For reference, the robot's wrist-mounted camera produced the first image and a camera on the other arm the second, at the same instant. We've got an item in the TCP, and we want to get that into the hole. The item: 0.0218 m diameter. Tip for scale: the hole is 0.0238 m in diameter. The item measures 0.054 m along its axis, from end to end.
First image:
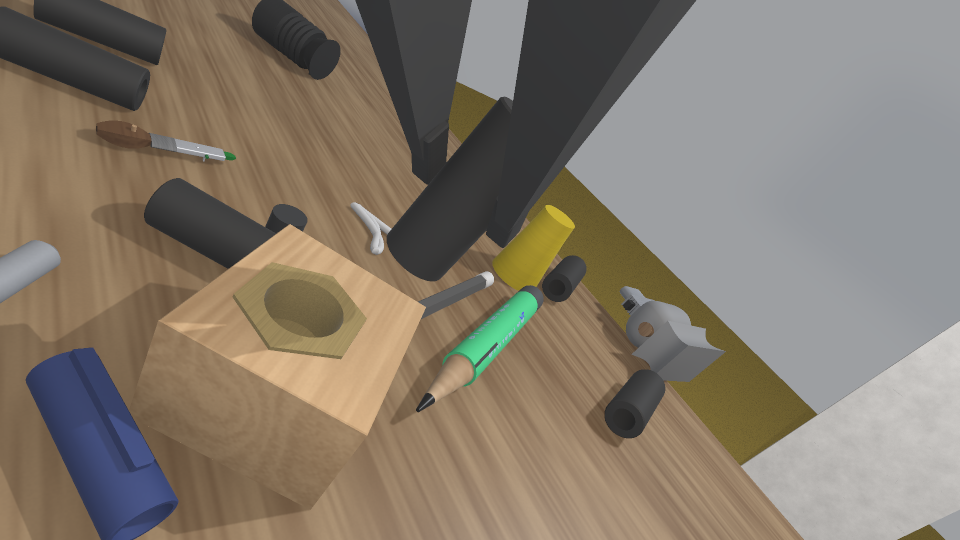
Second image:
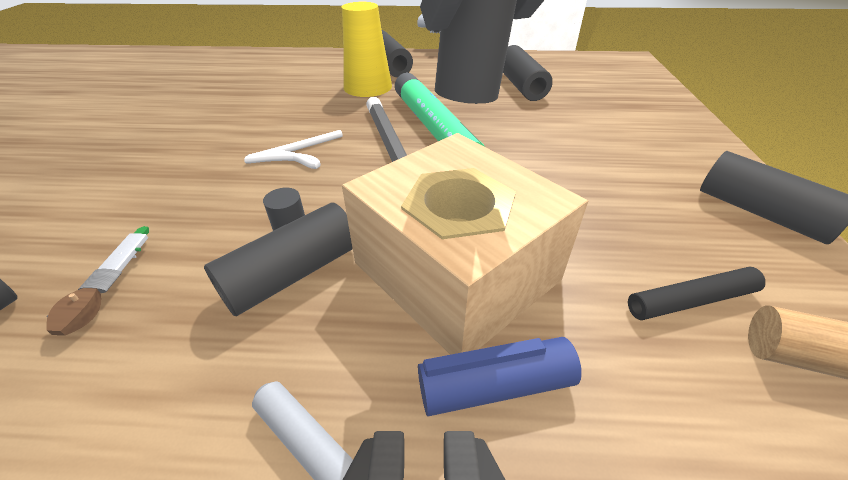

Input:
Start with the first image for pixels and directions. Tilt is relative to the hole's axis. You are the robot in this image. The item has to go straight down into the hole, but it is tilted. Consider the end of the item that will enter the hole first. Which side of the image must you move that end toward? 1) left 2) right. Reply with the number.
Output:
2

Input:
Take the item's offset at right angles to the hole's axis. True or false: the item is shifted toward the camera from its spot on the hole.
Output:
False

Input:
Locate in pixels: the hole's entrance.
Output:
(305, 307)

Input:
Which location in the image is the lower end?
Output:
(415, 254)

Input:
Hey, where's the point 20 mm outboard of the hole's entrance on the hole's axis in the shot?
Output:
(331, 258)

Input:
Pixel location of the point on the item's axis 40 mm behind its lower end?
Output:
(498, 161)

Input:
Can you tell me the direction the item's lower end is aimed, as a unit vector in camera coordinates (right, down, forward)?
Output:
[-0.64, 0.64, 0.42]

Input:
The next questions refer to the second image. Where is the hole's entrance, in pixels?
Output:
(459, 198)

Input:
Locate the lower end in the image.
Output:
(466, 92)

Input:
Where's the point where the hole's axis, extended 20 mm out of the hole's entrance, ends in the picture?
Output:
(463, 145)

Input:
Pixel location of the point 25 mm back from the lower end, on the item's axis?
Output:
(478, 9)

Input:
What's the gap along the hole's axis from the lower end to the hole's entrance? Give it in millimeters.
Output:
25.0 mm

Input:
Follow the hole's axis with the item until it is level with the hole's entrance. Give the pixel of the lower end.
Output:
(462, 156)

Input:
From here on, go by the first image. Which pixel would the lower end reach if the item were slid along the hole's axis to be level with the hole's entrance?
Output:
(381, 308)
